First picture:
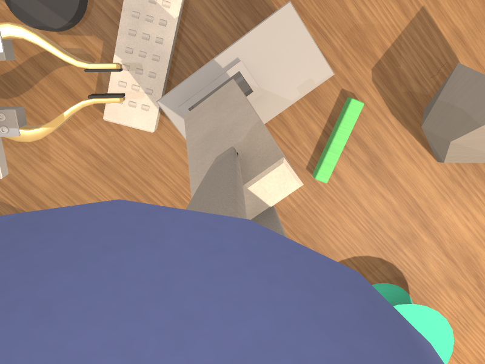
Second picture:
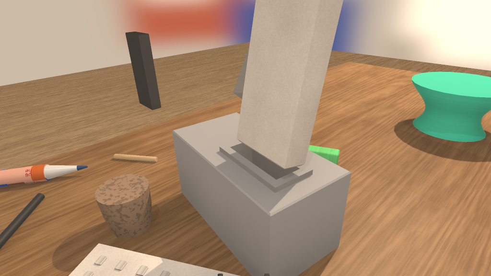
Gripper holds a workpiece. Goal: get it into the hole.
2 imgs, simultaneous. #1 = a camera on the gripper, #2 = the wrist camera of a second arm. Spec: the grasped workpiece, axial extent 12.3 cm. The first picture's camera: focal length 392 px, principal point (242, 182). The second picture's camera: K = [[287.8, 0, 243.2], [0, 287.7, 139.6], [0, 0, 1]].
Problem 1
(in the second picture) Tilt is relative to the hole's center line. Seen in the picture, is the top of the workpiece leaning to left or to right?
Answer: right
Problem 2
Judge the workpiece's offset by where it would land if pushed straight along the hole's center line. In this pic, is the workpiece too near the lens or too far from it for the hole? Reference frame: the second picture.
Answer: Too near
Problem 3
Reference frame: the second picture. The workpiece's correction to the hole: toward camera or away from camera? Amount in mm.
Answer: Away from camera, 3.6 mm.
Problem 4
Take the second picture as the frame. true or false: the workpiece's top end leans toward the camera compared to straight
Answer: false
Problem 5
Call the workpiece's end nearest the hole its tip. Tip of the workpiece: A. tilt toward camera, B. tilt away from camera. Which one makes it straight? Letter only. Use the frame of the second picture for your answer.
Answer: B
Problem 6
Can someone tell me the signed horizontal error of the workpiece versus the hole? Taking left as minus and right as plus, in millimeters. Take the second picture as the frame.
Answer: +2.8 mm
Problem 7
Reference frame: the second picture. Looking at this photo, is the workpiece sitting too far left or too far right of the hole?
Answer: It's sitting too far right.
